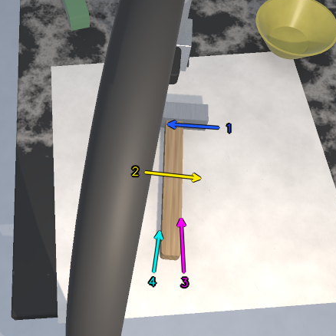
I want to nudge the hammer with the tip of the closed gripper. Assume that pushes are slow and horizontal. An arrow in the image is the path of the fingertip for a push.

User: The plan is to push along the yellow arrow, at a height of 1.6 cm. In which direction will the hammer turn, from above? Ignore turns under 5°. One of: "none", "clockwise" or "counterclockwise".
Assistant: counterclockwise
